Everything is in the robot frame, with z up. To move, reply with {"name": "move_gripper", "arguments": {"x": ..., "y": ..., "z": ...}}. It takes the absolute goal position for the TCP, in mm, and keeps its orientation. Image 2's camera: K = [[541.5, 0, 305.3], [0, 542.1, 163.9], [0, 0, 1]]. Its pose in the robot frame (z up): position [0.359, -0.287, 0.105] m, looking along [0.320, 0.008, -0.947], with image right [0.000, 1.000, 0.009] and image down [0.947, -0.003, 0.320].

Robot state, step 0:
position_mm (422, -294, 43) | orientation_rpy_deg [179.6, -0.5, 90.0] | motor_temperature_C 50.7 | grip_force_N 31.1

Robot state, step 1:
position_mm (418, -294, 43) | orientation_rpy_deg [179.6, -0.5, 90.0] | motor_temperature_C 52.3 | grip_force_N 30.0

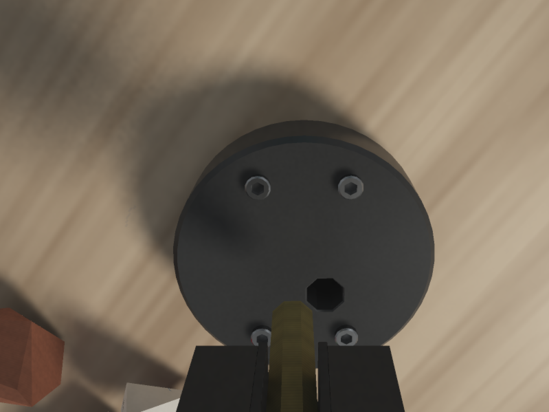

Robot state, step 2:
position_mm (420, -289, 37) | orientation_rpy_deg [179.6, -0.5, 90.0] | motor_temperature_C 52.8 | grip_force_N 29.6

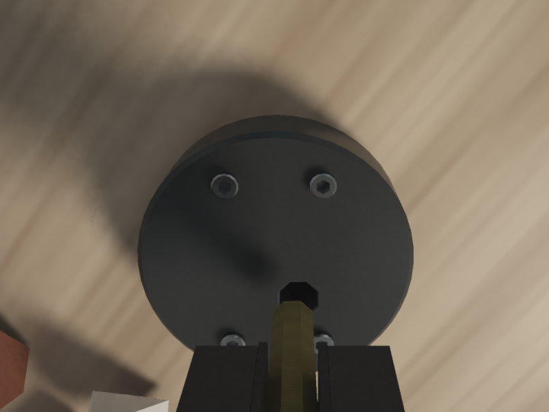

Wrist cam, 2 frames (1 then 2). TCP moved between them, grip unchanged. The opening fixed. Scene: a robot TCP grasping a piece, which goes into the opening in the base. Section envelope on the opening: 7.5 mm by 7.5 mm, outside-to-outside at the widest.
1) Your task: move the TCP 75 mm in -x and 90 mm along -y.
{"name": "move_gripper", "arguments": {"x": 345, "y": -379, "z": 37}}

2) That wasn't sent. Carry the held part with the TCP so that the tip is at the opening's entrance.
{"name": "move_gripper", "arguments": {"x": 421, "y": -288, "z": 30}}

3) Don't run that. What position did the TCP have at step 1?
(418, -294, 43)
